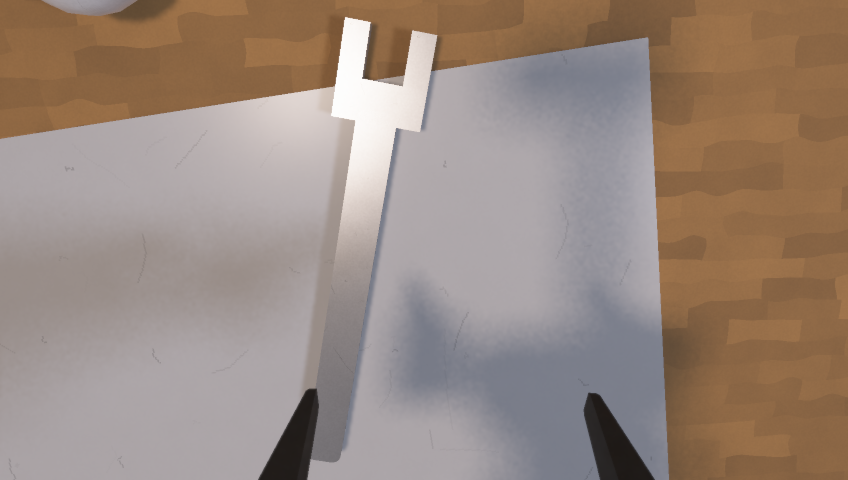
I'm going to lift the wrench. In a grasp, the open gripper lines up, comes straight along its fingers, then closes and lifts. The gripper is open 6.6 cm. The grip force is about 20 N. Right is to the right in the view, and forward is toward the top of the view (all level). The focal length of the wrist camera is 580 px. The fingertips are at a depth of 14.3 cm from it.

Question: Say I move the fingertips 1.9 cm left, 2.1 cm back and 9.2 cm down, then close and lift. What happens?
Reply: It's held firmly, and lifts cleanly.

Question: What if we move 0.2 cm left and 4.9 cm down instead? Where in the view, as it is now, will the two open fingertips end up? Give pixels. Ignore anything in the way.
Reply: (335, 318) and (536, 322)
